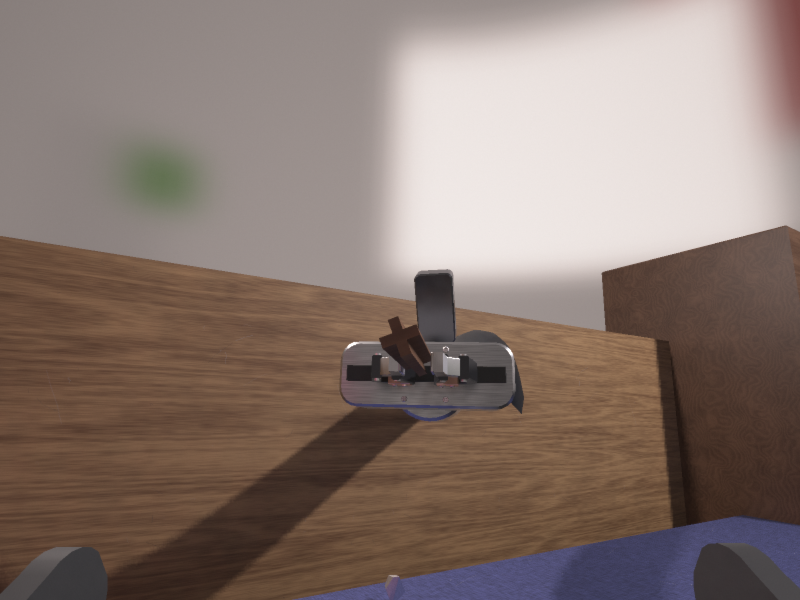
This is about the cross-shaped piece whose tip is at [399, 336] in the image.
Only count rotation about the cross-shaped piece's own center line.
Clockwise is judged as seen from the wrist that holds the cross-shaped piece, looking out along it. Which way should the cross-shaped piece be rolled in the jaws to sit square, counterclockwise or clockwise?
counterclockwise
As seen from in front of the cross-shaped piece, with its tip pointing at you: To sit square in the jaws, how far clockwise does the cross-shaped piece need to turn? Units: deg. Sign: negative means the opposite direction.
21.1
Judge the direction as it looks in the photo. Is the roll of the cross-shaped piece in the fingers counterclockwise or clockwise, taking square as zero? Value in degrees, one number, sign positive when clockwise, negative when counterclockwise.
-21.1
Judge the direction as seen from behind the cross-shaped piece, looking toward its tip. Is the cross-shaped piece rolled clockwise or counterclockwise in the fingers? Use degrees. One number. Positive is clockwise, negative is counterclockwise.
21.1
